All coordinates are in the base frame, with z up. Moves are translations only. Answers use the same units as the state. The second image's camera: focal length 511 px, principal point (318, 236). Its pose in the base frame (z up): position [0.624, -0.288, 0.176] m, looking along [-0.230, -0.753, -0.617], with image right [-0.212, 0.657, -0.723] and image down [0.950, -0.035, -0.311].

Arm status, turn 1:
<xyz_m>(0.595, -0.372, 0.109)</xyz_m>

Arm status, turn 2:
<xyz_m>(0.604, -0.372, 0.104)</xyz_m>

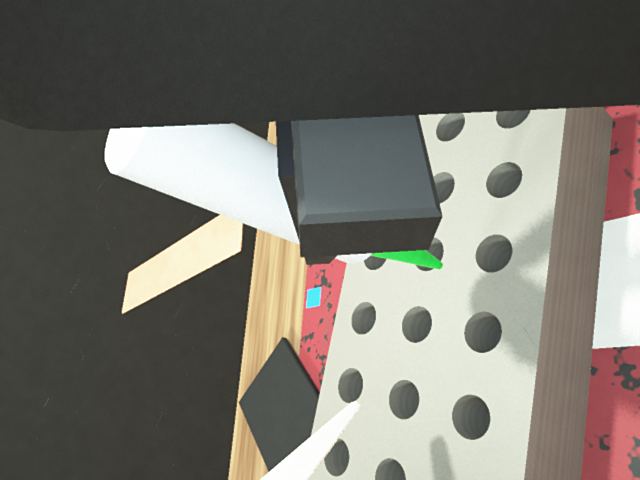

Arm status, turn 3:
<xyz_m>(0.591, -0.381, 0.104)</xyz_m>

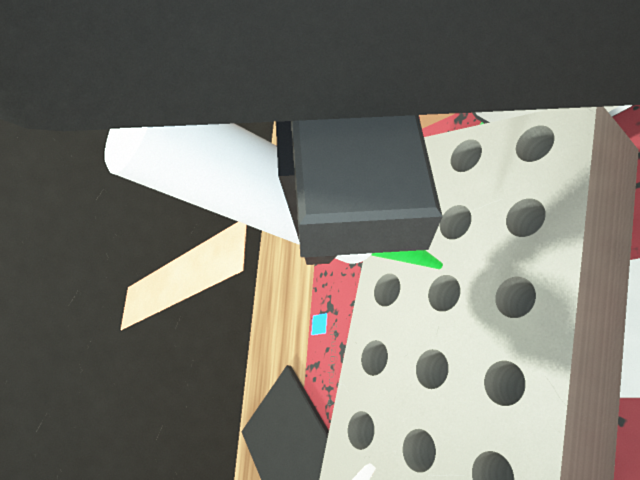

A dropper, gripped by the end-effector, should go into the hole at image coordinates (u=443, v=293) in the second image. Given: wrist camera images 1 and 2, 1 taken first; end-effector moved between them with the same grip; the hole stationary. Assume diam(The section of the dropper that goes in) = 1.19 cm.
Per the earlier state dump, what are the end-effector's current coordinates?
(0.591, -0.381, 0.104)

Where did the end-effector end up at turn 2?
(0.604, -0.372, 0.104)

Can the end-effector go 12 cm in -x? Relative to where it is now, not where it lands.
(-0.120, 0.000, 0.000)
